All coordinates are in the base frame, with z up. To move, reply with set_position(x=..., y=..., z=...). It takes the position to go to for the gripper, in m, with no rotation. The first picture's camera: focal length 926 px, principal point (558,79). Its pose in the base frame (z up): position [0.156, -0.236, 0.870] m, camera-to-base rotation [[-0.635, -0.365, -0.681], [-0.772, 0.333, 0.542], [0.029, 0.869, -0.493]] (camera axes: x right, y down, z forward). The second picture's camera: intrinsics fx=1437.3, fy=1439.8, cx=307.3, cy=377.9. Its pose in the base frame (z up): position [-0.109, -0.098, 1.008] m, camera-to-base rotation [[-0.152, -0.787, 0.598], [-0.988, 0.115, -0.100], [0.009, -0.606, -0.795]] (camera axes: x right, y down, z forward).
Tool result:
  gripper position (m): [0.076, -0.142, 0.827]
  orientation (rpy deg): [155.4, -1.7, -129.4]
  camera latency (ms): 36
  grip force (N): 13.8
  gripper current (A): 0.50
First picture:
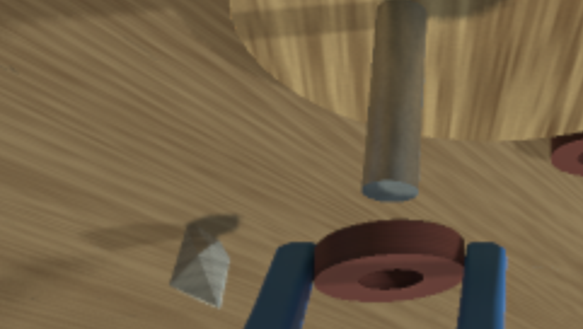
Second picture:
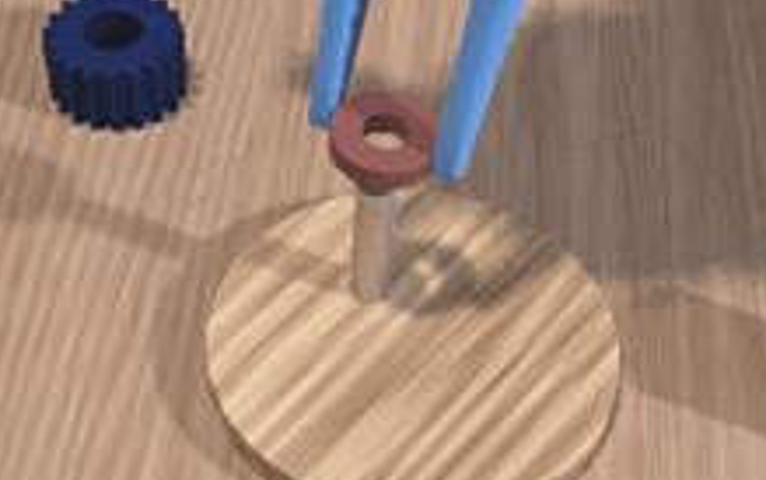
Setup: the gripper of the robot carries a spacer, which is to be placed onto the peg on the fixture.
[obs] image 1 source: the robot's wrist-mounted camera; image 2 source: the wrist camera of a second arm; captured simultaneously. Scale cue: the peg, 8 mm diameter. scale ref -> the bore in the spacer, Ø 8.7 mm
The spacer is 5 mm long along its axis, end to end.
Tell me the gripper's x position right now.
0.076 m
